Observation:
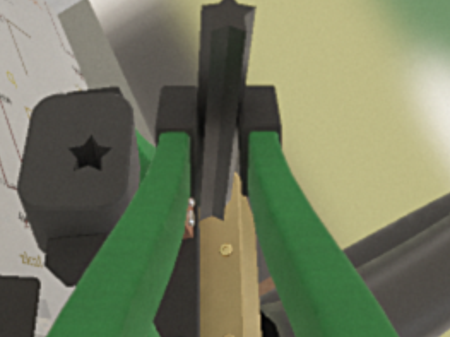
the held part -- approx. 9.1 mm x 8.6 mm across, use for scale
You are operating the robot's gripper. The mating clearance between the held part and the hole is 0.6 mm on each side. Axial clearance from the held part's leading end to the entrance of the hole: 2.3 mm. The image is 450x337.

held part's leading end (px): (211, 205)
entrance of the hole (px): (89, 154)
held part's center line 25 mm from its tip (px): (216, 153)
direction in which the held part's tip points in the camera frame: [-0.06, 0.63, 0.77]
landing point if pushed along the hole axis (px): (211, 210)
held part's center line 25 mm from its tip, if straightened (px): (213, 148)
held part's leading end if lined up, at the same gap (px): (88, 149)

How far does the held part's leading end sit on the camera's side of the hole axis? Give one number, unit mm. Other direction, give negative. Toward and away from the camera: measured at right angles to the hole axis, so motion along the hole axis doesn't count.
+19.7

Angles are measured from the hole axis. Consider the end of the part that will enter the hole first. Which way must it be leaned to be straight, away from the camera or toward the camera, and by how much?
Toward the camera, 2°

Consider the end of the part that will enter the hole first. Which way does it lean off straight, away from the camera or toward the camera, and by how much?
Away from the camera, 2°

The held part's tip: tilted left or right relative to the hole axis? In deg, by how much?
1 degree left

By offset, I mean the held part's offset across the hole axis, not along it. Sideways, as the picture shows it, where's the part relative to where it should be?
Too far right
